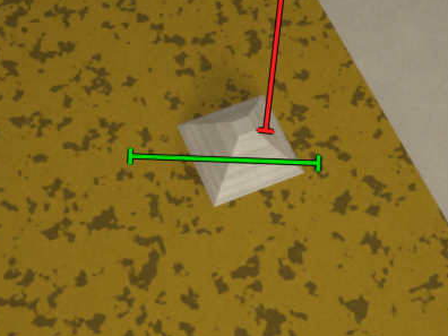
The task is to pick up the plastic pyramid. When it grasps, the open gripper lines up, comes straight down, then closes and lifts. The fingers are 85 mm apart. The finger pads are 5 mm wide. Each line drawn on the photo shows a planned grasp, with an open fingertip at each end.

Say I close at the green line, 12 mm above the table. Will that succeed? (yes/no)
no
